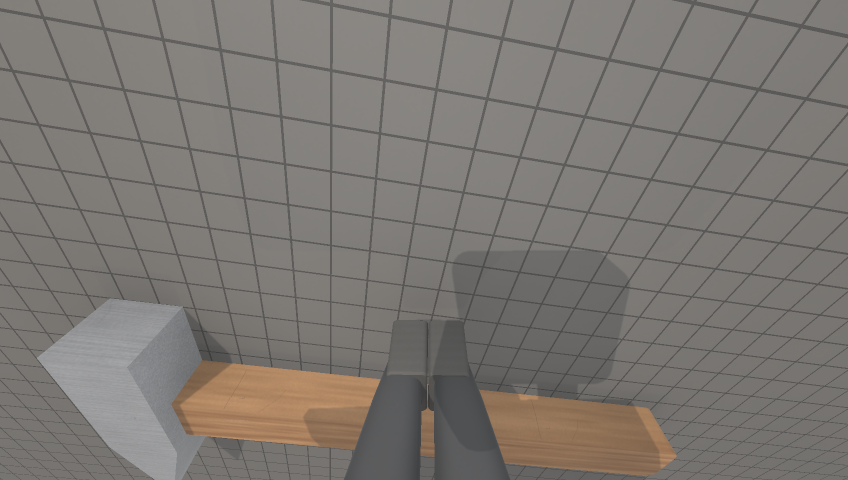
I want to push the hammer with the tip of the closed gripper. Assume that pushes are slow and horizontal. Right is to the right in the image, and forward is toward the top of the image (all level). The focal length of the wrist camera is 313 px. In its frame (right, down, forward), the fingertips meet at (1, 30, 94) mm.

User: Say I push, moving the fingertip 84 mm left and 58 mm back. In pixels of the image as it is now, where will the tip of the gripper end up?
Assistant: (219, 432)

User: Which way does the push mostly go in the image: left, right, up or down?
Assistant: left

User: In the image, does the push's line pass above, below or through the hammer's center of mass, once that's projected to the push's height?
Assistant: Below it

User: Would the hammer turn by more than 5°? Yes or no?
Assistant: Yes

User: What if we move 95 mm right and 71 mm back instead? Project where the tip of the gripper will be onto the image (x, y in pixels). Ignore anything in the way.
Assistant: (653, 454)

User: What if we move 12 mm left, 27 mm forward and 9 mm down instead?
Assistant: (384, 246)

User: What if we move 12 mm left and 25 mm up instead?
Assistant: (378, 423)

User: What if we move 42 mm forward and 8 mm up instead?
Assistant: (429, 234)

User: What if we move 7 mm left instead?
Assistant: (406, 338)

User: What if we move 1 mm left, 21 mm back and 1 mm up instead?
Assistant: (425, 381)
